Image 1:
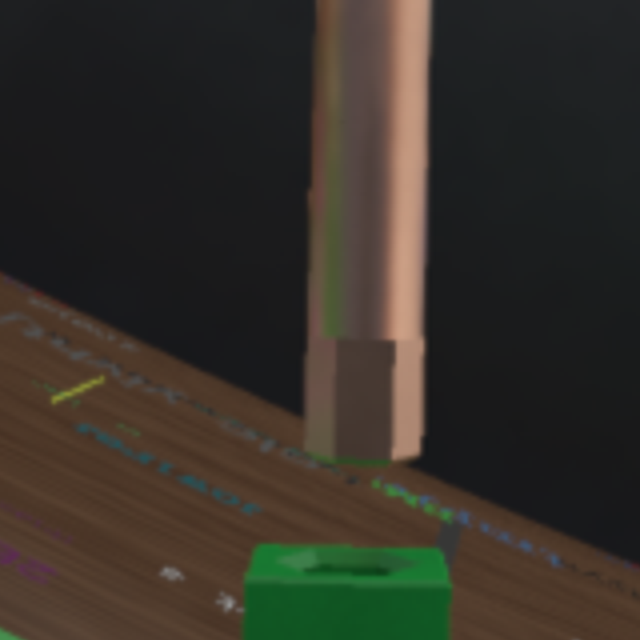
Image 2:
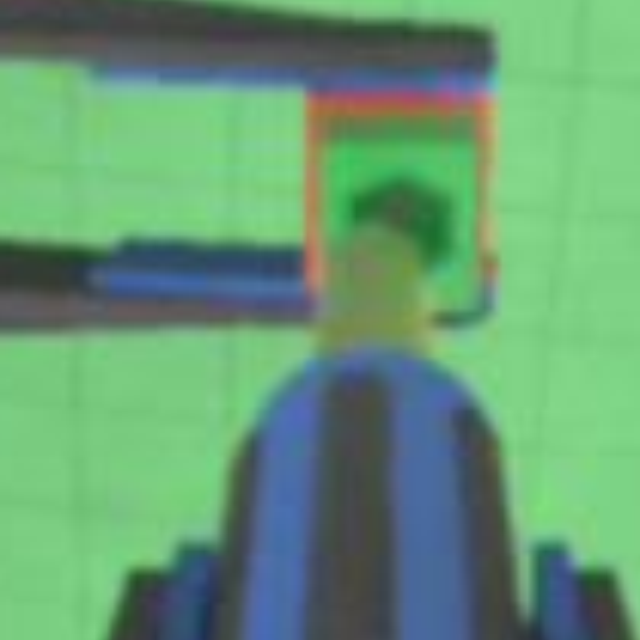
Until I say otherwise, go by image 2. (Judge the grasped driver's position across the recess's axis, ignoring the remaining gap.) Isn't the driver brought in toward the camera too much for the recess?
No
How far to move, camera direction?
1 mm toward the camera.
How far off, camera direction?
1 mm too far from the camera.
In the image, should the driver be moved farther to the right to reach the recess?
Yes
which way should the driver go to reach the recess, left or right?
right
